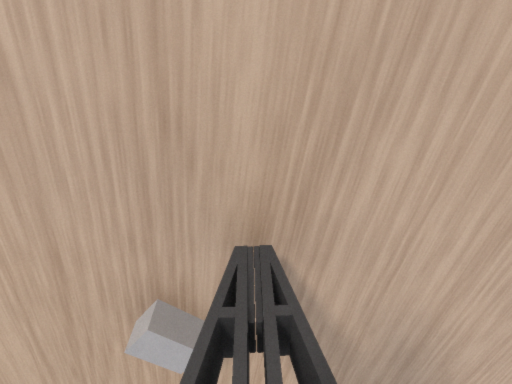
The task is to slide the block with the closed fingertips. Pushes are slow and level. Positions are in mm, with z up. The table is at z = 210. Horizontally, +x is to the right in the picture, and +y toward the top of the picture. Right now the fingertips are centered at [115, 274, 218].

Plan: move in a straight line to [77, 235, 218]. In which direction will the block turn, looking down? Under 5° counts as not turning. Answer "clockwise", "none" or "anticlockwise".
anticlockwise
